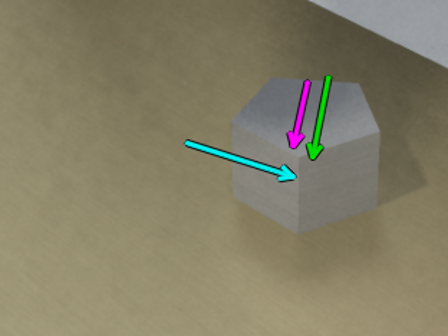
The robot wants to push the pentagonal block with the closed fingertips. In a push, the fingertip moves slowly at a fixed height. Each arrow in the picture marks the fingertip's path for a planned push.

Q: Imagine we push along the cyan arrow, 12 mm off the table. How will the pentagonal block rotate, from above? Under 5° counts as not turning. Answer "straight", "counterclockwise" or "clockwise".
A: counterclockwise
